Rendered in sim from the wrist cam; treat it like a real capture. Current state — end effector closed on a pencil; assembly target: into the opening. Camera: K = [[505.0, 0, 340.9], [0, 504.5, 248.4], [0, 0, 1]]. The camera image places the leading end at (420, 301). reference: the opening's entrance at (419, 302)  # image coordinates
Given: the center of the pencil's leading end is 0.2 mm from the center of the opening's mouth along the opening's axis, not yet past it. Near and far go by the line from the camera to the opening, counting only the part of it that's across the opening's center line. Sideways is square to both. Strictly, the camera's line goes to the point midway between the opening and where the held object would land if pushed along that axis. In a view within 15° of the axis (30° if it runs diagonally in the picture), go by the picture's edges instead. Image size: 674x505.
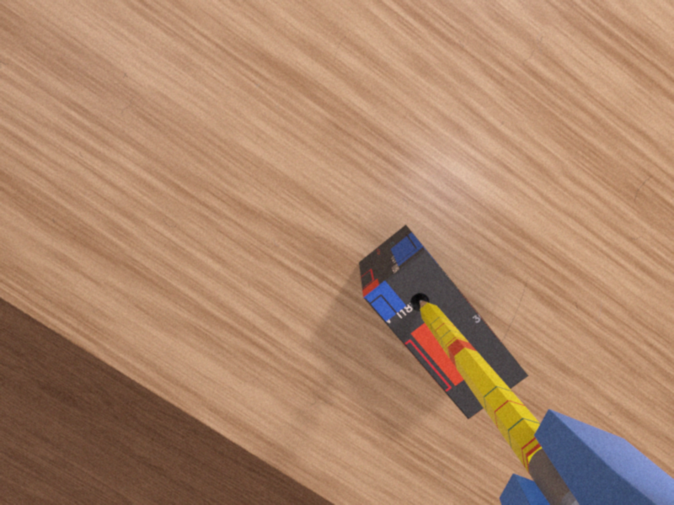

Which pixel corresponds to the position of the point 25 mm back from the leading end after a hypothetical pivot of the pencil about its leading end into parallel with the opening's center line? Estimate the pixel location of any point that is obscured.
(430, 321)
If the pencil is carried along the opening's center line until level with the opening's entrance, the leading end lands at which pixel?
(420, 301)
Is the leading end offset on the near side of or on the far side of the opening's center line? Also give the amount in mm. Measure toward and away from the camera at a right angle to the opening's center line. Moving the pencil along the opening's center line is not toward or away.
Near side, 0.2 mm
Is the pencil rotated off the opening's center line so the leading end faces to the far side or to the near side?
Far side
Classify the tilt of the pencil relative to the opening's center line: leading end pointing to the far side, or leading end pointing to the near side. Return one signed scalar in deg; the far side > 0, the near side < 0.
3.1
